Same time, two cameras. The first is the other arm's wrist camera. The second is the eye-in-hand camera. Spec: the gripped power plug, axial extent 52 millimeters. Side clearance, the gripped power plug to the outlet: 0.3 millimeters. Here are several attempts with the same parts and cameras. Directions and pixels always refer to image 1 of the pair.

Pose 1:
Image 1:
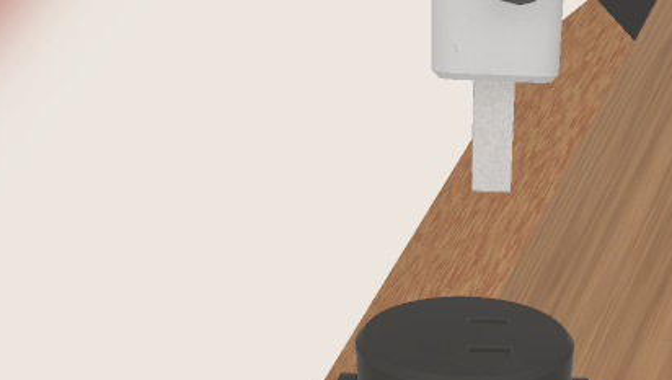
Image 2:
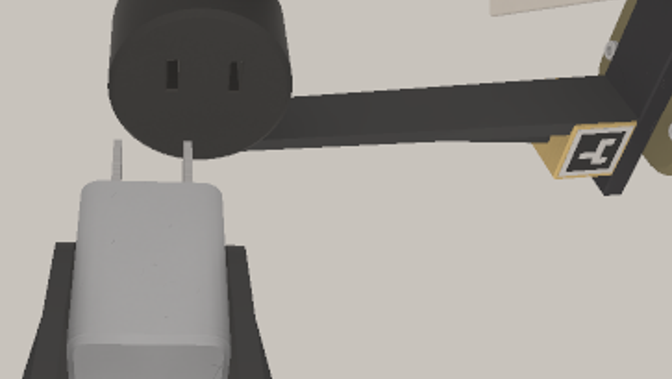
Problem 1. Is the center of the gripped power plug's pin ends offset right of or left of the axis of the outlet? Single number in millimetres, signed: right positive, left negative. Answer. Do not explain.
-0.6
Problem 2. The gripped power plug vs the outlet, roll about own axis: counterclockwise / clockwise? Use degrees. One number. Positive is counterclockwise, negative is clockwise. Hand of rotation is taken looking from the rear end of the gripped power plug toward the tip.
0
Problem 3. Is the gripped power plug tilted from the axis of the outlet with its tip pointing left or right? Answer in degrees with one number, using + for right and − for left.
0
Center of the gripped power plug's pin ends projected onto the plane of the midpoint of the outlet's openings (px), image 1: (486, 312)

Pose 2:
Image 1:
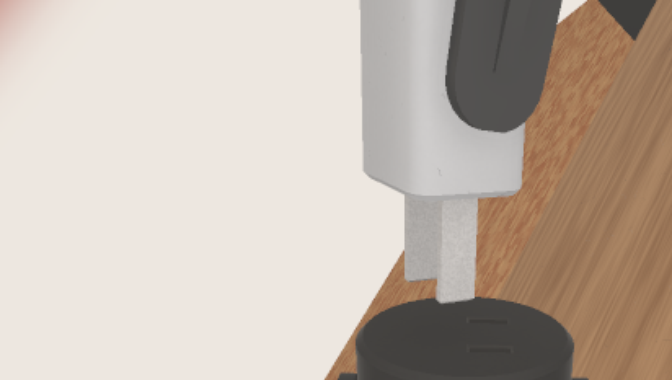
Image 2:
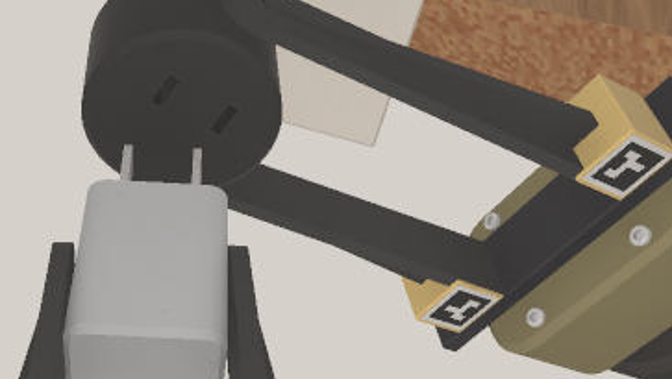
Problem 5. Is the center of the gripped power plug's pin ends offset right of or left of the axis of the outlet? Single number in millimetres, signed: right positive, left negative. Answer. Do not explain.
-8.9
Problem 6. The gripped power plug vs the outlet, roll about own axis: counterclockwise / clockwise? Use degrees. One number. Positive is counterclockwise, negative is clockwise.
28
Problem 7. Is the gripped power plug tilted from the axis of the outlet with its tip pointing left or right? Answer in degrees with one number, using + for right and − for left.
-1
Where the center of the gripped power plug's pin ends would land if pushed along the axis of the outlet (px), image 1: (438, 328)

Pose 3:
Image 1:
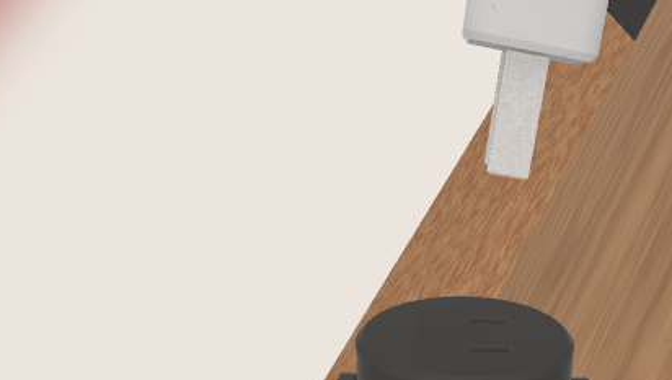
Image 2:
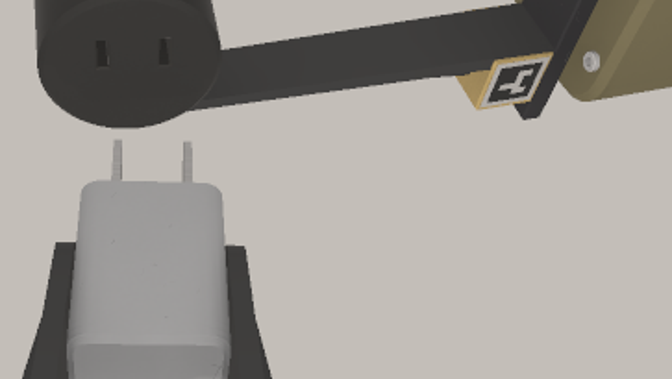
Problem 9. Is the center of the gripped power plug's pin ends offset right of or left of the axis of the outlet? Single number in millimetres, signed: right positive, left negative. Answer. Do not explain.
1.7
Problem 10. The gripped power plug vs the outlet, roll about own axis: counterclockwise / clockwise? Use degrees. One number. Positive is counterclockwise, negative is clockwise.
0
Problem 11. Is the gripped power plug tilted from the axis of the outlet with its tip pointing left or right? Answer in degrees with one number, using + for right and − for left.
-8
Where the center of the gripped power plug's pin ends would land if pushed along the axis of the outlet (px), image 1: (498, 336)
